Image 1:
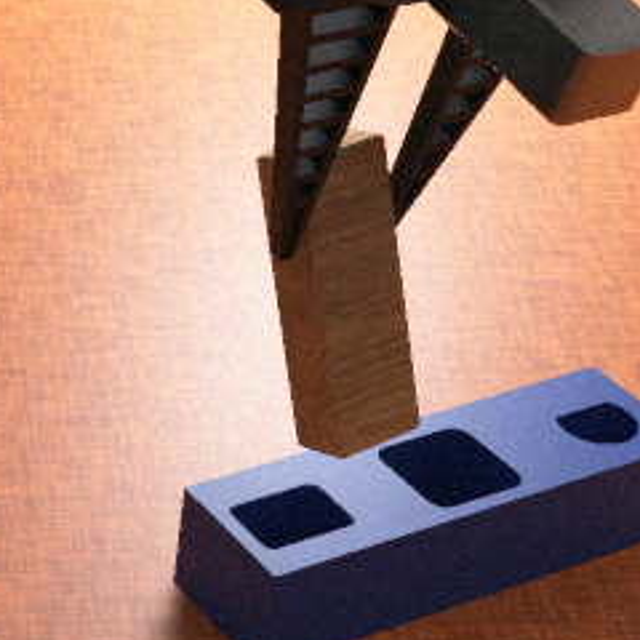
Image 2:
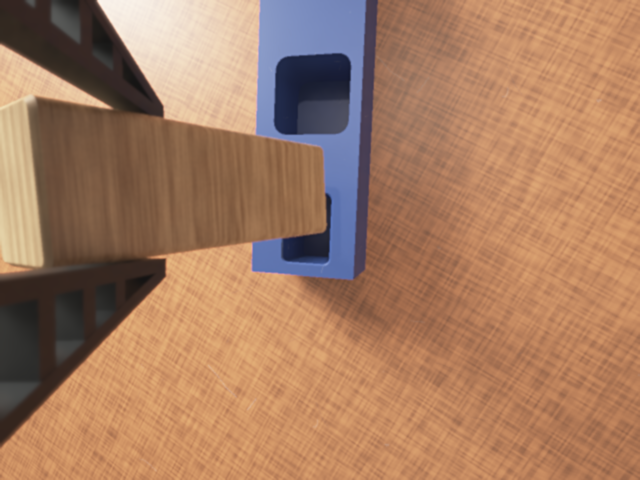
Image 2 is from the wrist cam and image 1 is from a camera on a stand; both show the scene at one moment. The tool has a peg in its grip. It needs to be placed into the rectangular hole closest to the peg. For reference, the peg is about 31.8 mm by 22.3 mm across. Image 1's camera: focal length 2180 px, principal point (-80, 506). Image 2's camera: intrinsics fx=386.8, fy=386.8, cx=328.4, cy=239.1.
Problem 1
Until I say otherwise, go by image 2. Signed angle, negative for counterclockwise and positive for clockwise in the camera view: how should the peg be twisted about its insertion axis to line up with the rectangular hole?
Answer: 3°
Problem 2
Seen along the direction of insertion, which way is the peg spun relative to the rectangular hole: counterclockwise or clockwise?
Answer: It's spun counterclockwise.
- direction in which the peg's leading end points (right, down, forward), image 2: [0.55, -0.10, 0.83]
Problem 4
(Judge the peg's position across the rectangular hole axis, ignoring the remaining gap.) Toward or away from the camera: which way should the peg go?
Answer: Away from the camera
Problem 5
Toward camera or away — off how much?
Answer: 6.2 mm toward the camera.
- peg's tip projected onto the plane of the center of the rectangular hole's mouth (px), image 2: (322, 195)
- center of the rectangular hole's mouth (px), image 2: (306, 228)
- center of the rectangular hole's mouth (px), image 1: (291, 515)
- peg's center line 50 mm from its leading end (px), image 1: (337, 278)
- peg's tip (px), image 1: (359, 437)
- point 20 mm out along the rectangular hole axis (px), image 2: (292, 229)
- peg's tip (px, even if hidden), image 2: (302, 190)
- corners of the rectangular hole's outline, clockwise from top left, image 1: (227, 509), (313, 482), (356, 522), (269, 550)
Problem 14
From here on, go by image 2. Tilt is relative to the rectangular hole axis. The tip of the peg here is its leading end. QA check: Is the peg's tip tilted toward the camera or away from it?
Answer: The tip is tilted 19° toward the camera.
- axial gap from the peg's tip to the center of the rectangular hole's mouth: 29.4 mm
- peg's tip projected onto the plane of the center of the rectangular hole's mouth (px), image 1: (345, 515)
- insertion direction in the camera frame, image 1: [-0.02, 0.80, 0.60]
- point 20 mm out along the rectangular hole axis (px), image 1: (300, 462)
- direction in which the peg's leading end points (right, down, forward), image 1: [0.20, 0.92, 0.35]
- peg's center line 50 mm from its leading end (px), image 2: (192, 189)
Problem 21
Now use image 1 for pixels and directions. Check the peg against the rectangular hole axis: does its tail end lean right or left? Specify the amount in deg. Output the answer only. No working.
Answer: left, 16°
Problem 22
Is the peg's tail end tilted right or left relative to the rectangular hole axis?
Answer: left
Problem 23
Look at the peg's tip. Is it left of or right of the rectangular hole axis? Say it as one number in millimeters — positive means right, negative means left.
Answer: 16.1
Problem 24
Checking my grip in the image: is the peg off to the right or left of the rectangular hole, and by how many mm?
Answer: Right, 16.1 mm
